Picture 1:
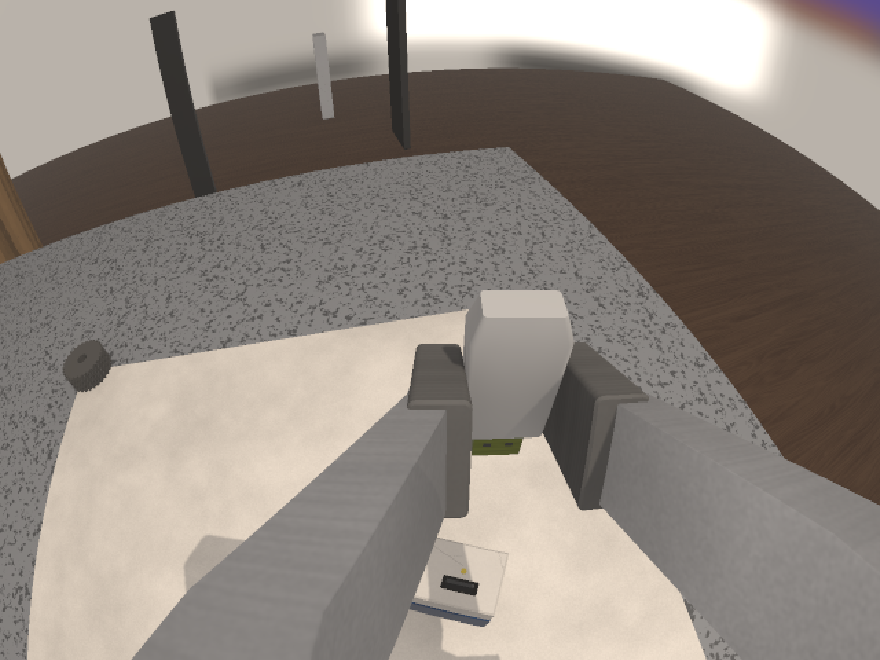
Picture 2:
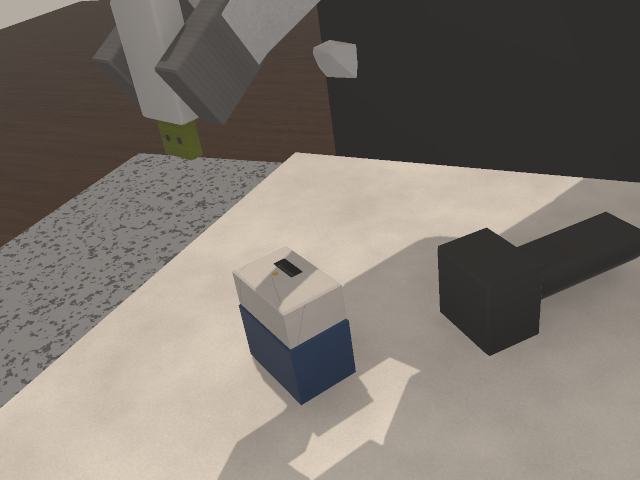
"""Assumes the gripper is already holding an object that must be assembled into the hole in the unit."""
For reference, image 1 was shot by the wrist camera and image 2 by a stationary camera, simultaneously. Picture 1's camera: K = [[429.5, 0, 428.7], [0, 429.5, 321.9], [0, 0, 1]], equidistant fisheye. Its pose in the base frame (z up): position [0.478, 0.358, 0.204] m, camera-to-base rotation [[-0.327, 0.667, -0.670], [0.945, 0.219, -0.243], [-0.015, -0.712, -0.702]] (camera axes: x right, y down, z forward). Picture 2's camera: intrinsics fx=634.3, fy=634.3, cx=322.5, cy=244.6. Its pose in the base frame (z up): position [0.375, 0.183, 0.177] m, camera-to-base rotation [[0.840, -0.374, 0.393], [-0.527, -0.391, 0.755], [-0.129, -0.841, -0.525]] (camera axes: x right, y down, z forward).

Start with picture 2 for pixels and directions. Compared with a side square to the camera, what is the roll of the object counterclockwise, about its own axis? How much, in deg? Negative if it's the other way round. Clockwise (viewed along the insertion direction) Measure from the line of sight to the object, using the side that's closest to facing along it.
34
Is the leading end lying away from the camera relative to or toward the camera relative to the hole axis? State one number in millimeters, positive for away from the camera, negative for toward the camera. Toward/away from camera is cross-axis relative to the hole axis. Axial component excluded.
-10.2
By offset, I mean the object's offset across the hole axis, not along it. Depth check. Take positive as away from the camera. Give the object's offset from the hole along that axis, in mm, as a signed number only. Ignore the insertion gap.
-10.2
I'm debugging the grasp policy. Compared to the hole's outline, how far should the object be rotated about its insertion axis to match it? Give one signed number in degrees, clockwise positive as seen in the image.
15°
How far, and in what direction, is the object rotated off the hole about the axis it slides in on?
15 degrees counterclockwise
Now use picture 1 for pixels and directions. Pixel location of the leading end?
[494, 447]
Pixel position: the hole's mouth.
[459, 585]
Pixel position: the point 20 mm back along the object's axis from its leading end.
[504, 403]
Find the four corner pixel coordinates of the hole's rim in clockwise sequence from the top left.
[443, 574], [479, 582], [476, 596], [439, 587]
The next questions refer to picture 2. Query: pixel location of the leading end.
[184, 154]
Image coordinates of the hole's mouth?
[287, 267]
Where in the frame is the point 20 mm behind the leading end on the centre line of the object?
[166, 88]
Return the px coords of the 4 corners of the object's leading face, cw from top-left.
[165, 154], [177, 148], [203, 154], [191, 161]
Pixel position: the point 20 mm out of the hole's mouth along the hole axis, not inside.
[278, 219]
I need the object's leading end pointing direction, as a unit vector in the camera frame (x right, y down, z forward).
[0.13, 0.84, 0.52]
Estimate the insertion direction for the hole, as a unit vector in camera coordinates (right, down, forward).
[0.13, 0.84, 0.52]
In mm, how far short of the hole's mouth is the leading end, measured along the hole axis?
53.4 mm
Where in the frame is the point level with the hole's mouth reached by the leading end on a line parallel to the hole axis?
[223, 299]
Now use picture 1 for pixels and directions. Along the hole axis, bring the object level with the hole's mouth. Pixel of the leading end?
[477, 517]
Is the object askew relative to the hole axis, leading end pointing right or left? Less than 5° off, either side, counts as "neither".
neither
